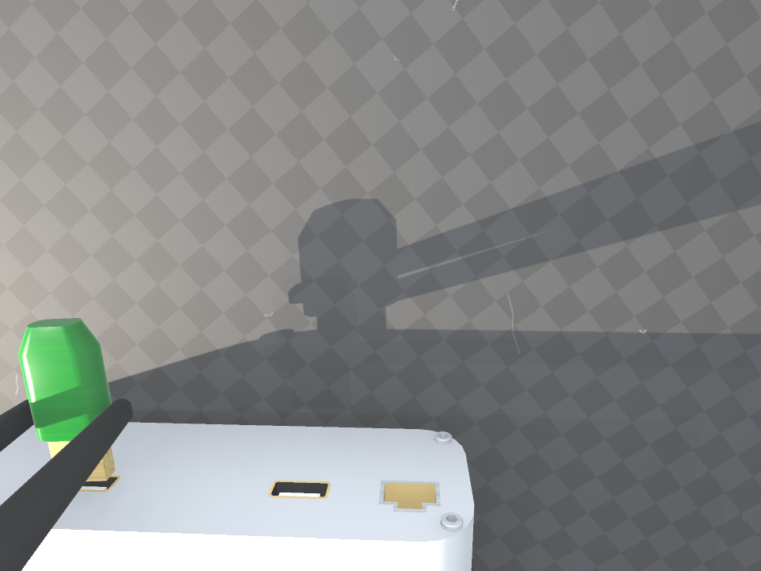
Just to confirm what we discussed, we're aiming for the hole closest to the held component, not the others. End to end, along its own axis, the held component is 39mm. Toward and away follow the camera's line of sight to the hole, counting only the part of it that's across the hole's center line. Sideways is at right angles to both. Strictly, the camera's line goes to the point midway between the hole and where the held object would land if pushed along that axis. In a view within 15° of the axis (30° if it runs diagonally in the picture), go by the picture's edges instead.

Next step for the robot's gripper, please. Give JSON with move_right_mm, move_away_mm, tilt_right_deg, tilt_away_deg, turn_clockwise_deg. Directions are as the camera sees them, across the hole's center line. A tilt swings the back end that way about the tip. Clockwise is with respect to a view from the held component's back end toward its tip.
{"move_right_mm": -0.1, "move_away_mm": 0.2, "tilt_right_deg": 2, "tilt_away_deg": -1, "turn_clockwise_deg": 3}
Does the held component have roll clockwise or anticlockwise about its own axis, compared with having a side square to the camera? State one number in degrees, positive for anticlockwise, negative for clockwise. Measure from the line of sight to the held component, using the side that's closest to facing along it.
-34
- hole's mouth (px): (87, 482)
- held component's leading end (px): (86, 476)
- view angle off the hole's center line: 59 degrees
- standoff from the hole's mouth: 2 mm
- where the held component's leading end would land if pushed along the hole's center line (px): (87, 483)
